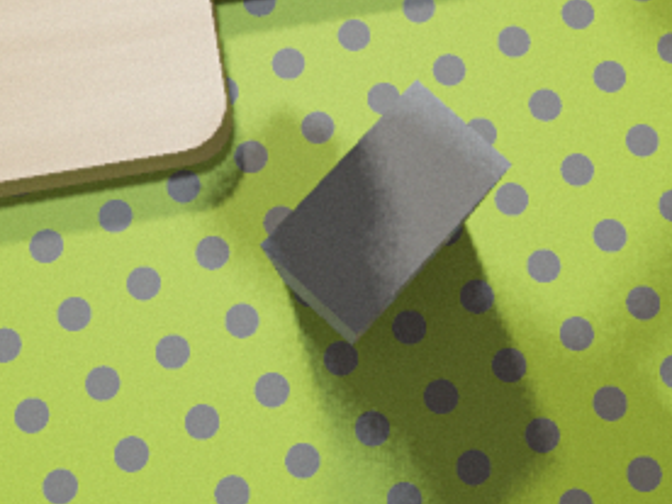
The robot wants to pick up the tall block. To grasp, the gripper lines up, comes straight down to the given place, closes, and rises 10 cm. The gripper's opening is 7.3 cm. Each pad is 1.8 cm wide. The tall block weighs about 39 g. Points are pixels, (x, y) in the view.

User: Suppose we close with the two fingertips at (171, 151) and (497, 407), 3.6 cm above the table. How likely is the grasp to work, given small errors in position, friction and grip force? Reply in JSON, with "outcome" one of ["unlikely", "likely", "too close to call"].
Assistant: {"outcome": "likely"}
